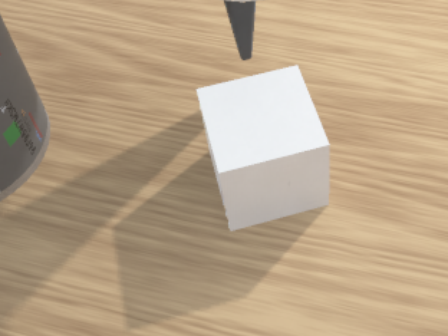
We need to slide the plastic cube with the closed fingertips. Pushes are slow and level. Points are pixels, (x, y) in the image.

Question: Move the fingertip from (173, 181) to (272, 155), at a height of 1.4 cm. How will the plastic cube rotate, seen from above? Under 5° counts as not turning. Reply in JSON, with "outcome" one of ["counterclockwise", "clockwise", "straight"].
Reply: {"outcome": "straight"}
